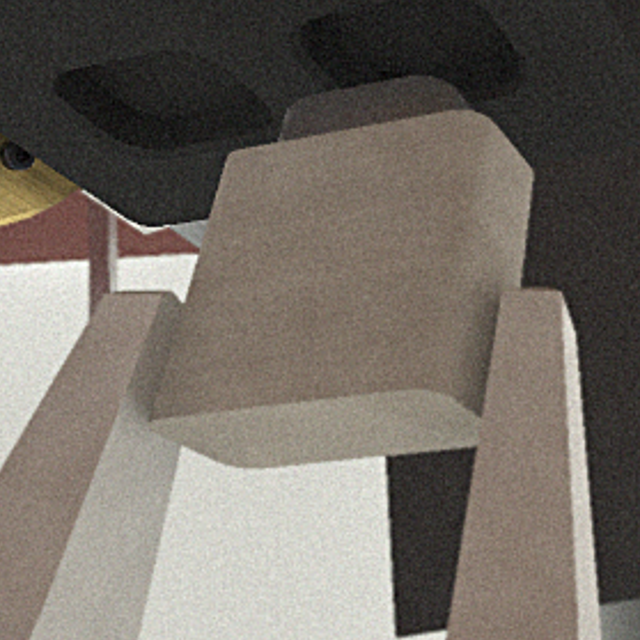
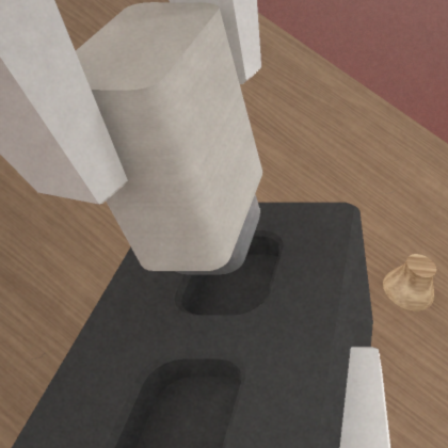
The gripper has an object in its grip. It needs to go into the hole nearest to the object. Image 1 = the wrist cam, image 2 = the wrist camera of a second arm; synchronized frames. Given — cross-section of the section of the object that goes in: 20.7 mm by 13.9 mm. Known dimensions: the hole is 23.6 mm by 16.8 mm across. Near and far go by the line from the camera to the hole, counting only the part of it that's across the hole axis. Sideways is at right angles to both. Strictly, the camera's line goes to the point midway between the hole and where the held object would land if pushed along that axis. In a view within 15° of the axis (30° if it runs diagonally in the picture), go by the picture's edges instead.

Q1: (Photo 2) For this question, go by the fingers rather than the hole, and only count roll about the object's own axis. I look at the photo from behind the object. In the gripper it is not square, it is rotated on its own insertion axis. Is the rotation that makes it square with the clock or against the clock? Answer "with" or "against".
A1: with

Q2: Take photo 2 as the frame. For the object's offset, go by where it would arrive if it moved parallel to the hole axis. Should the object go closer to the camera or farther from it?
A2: Farther

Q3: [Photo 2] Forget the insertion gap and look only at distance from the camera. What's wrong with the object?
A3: Too close to the camera.

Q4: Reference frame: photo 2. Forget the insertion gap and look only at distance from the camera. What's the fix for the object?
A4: Move it away from the camera.
